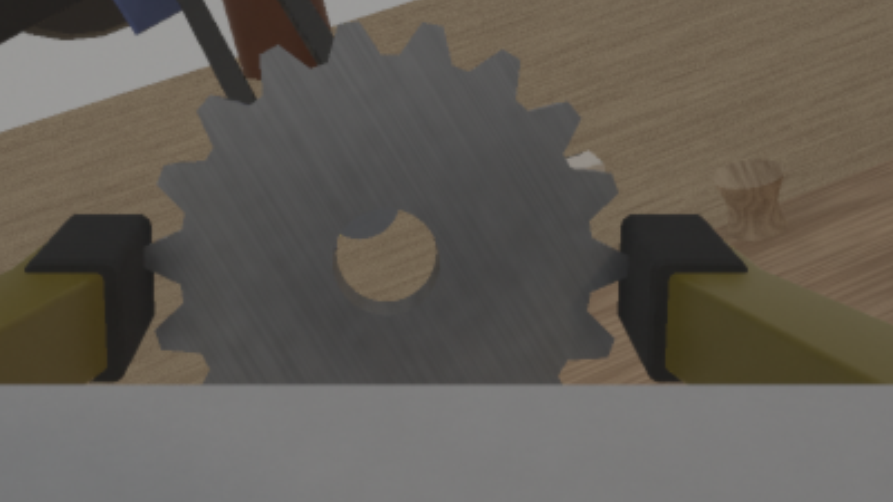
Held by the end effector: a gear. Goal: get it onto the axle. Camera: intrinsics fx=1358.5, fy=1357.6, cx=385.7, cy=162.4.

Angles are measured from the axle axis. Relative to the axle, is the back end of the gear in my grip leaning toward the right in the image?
No

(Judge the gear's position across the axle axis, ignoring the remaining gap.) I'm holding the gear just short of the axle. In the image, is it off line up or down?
down

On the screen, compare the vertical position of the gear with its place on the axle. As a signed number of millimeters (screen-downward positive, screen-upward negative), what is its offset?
+6.1 mm

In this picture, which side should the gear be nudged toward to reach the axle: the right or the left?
It should be nudged toward the left.
